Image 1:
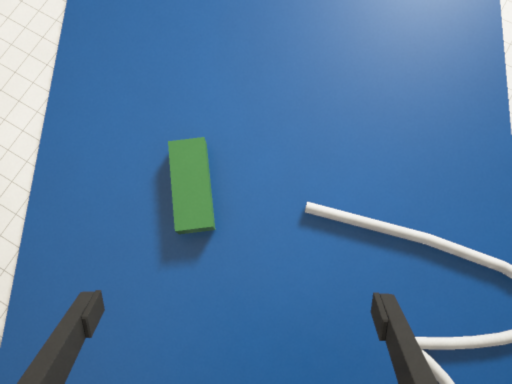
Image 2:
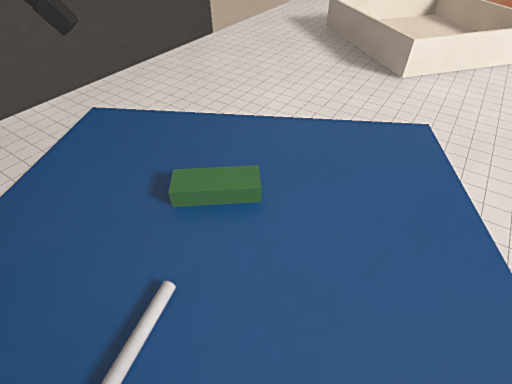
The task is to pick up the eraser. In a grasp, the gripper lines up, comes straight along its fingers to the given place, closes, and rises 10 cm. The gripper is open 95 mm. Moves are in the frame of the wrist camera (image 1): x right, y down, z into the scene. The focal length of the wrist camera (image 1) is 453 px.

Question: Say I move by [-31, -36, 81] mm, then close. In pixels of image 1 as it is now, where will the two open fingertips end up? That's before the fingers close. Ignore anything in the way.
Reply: [95, 195] and [273, 196]

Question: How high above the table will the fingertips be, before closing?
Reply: 17 mm

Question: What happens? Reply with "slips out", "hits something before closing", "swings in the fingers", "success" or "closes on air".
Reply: closes on air

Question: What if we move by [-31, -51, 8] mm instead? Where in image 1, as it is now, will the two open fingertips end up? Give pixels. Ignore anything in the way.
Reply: [27, 158] and [282, 158]

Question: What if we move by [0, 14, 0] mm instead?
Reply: [103, 339] and [371, 342]

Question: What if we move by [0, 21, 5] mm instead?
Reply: [107, 354] and [368, 357]

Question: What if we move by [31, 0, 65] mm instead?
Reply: [210, 268] and [401, 270]
